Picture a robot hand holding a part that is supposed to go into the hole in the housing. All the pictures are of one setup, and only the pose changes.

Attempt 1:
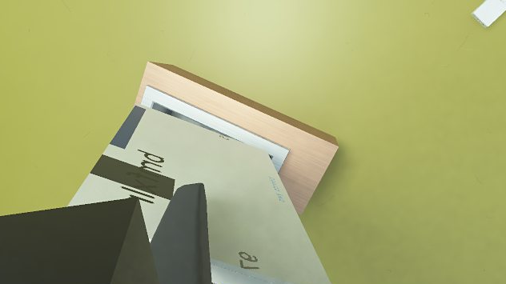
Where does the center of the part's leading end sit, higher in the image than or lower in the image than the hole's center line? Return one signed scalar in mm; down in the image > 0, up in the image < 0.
-3.7

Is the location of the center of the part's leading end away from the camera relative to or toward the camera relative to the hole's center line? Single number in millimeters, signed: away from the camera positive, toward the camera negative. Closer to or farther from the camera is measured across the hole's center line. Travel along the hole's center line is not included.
-4.5

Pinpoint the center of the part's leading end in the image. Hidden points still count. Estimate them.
(201, 133)

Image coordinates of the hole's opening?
(207, 138)

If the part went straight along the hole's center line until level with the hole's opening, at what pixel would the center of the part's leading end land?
(212, 129)

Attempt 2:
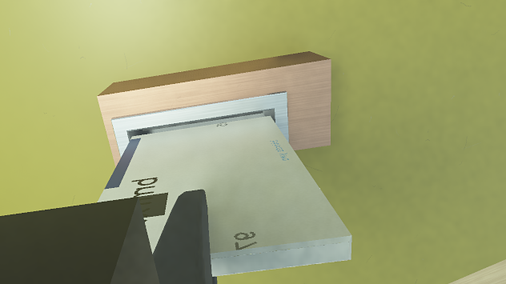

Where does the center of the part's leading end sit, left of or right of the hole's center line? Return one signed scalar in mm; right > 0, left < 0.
0.0

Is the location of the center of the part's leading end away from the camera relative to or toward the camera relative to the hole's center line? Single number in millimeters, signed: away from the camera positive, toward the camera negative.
0.0

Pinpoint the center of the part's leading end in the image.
(201, 132)

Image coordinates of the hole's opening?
(201, 131)

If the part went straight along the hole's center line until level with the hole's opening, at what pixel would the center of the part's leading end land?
(201, 131)
